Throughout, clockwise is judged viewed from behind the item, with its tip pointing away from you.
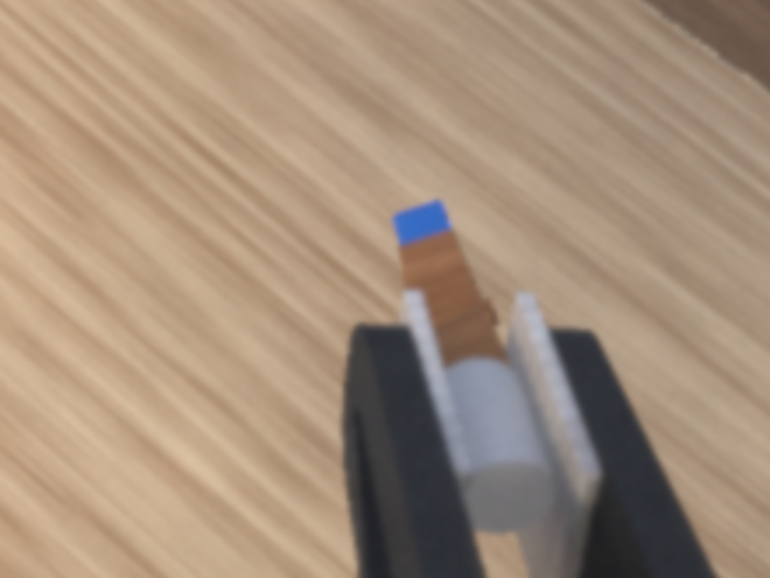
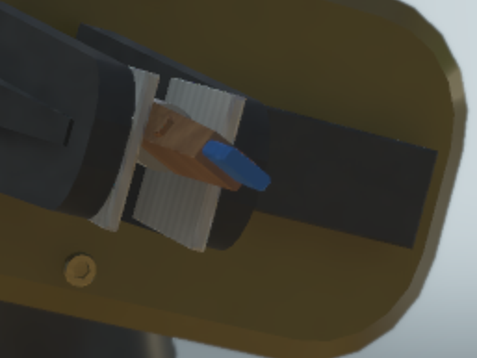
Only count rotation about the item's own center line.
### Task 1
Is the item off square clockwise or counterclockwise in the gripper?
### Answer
counterclockwise
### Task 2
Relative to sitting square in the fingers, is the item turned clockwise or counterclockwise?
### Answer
counterclockwise
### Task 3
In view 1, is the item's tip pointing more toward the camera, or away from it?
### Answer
away
